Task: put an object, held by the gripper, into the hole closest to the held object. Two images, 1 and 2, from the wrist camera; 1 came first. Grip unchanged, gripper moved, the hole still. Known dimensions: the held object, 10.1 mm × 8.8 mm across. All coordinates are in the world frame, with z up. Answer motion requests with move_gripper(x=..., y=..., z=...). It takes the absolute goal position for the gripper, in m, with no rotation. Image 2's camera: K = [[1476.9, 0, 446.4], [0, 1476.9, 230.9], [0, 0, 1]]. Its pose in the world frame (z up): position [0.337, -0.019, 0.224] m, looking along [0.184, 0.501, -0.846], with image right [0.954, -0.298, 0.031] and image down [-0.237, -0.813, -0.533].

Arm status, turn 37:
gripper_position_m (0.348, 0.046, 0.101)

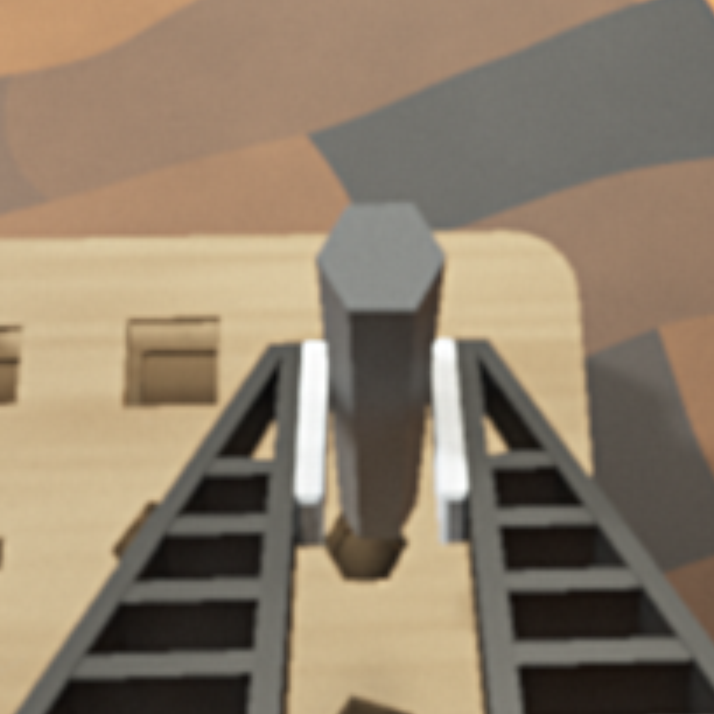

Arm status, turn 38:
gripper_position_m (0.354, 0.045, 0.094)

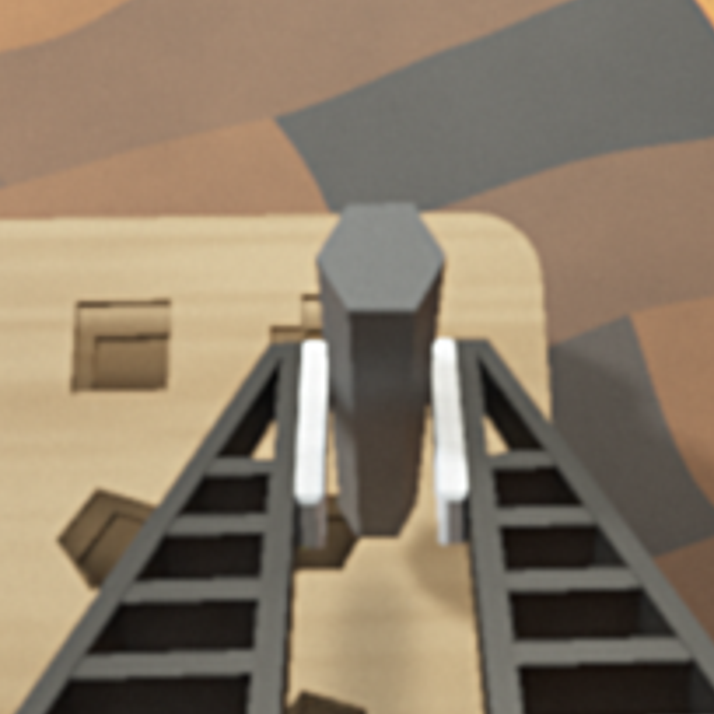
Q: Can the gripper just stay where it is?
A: move_gripper(x=0.354, y=0.045, z=0.094)

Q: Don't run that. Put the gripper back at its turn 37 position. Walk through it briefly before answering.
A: Now at (0.354, 0.045, 0.094)
Move by (-0.006, 0.001, 0.007)
x: 0.354 - 0.006 = 0.348
y: 0.045 + 0.001 = 0.046
z: 0.094 + 0.007 = 0.101
=> move_gripper(x=0.348, y=0.046, z=0.101)
